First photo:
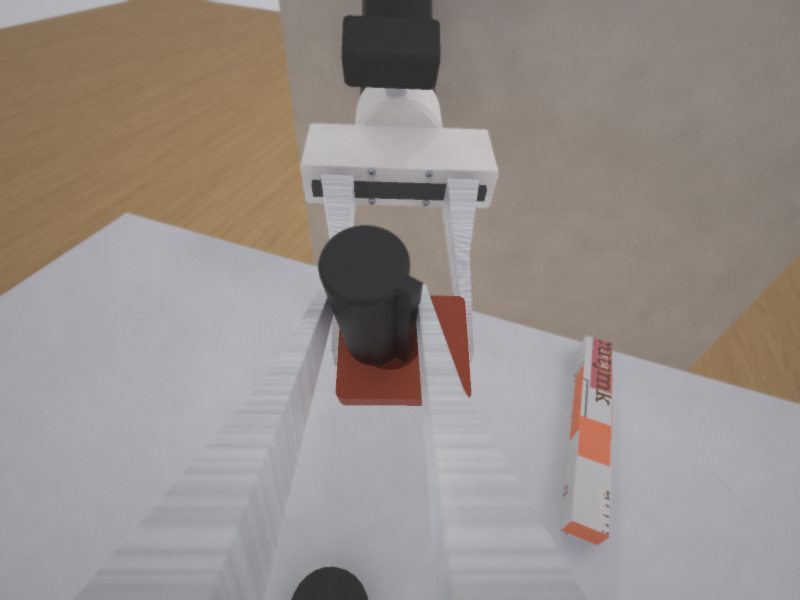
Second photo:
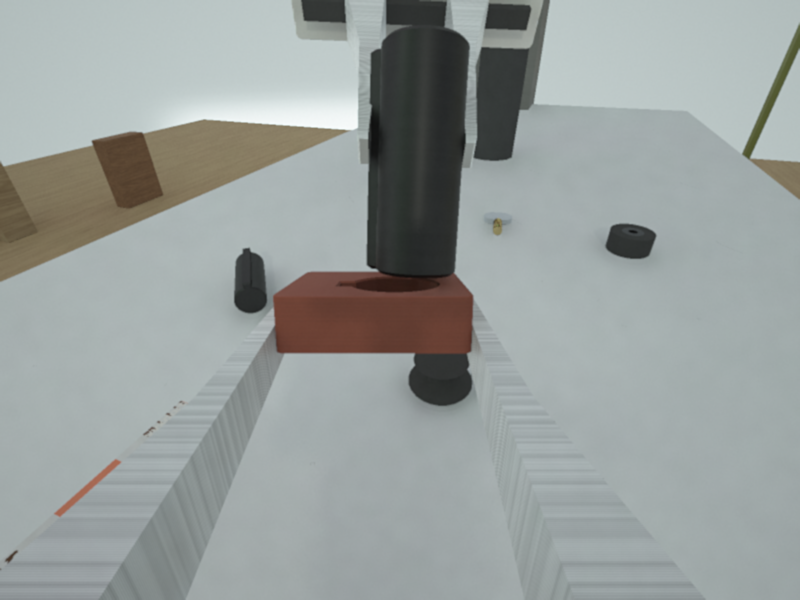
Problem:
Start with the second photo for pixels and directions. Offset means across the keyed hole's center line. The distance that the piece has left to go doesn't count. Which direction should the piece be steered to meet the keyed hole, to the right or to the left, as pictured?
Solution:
It should be steered to the left.
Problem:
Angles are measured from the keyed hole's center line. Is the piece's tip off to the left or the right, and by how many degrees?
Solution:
The left, 2.1°
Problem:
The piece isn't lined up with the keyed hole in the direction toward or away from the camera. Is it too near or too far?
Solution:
Too far
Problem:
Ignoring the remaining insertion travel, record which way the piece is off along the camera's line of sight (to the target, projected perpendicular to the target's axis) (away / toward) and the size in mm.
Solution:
Away, 1.1 mm
